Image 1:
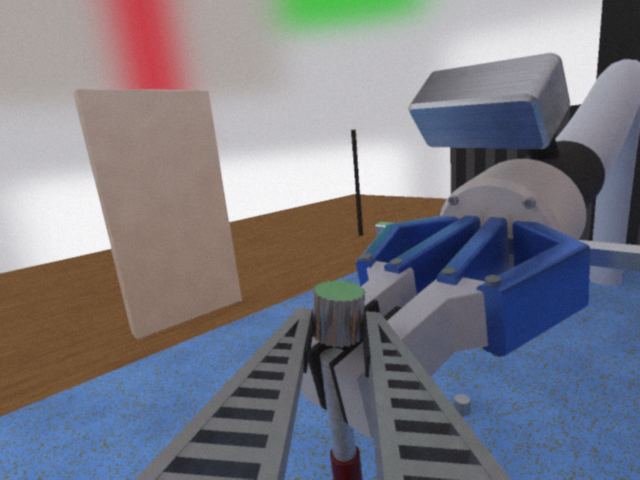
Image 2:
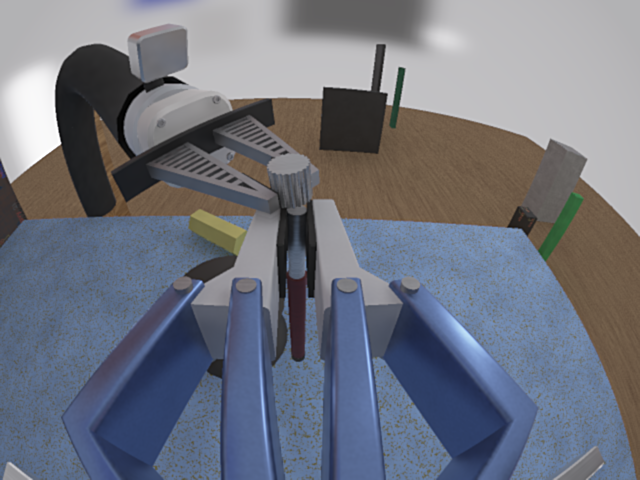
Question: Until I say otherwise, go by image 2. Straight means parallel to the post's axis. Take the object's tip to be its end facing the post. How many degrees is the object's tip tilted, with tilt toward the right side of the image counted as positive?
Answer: 6°
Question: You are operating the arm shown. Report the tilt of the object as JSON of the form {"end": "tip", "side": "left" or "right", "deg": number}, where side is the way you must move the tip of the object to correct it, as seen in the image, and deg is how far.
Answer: {"end": "tip", "side": "left", "deg": 6}
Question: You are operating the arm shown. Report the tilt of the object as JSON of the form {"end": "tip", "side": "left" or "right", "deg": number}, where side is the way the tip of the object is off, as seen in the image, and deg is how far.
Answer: {"end": "tip", "side": "right", "deg": 6}
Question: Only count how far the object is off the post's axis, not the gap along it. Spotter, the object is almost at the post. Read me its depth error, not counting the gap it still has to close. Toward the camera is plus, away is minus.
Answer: +1 mm
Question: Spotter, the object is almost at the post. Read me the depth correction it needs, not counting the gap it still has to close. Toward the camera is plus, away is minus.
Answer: -1 mm
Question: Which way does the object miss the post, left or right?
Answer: left
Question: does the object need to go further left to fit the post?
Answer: no
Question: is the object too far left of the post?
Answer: yes
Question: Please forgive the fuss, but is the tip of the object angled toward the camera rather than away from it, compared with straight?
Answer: No
